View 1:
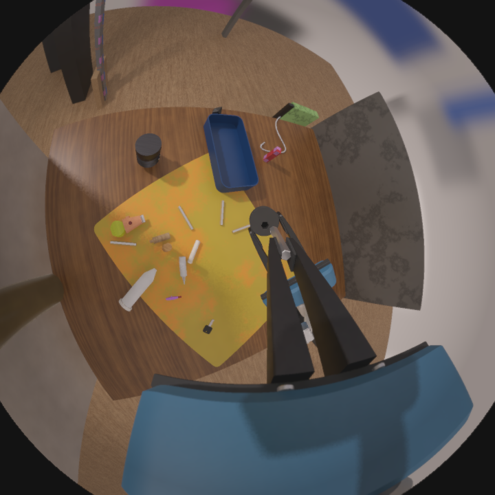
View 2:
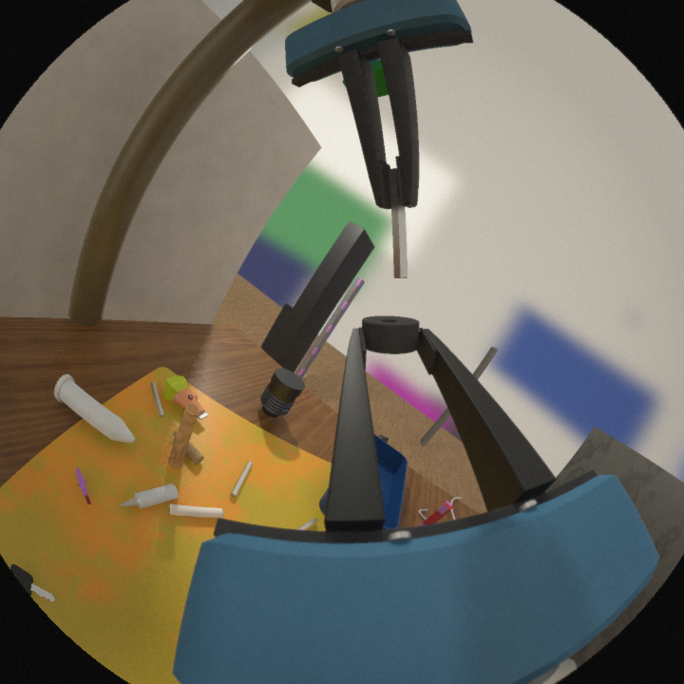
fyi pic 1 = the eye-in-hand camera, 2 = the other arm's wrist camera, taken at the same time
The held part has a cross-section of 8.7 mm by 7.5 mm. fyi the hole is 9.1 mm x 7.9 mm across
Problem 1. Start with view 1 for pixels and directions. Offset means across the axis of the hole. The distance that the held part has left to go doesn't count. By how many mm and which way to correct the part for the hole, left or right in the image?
6.0 mm left
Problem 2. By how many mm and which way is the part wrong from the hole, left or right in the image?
6.0 mm right
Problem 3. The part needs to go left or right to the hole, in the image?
Left
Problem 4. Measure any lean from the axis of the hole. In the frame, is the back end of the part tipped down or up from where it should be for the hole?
down
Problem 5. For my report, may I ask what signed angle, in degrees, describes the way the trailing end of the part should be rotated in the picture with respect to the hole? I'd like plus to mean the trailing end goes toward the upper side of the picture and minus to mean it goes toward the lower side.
+5°
